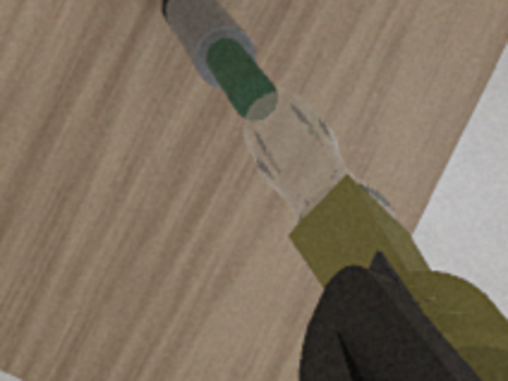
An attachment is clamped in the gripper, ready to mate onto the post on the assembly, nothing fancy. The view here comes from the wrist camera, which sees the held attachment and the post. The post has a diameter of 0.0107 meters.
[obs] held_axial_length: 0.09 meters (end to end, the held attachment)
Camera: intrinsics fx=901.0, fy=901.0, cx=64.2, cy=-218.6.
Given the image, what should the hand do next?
Swing the attachment's rear end 2° to the right, pivoting on its leading end. Shift the attachment 1.6 mm to the left and 1.2 mm toward the top of the picture. Then push it straight on.
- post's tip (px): (255, 98)
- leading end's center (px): (281, 128)
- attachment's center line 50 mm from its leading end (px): (359, 251)
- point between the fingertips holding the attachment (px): (426, 355)
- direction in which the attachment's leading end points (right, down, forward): [-0.01, 0.00, 1.00]
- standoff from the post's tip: 15.2 mm
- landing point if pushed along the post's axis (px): (262, 103)
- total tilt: 2°
